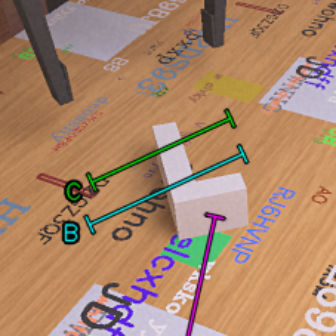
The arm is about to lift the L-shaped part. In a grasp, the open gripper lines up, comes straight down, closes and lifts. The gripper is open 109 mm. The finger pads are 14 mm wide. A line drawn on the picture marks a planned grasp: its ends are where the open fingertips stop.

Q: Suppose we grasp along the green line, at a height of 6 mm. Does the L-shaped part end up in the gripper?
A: No.
